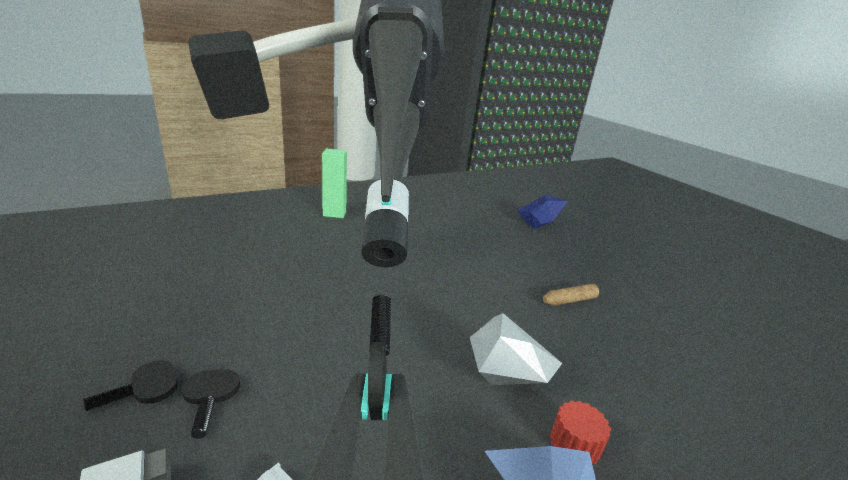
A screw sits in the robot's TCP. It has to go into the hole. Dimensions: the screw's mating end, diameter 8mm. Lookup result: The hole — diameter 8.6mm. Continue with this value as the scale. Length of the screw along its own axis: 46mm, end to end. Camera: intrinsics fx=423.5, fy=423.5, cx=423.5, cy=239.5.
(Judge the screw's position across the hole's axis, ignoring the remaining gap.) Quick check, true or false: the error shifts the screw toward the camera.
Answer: False
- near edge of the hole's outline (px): (384, 248)
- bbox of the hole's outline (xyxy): [374, 248, 393, 259]
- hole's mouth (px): (384, 254)
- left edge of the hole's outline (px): (374, 253)
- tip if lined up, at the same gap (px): (381, 294)
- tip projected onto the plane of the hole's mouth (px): (384, 259)
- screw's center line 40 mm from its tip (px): (377, 394)
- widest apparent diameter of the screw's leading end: 18 px
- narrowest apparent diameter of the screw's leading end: 10 px
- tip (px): (381, 298)
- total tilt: 2 degrees
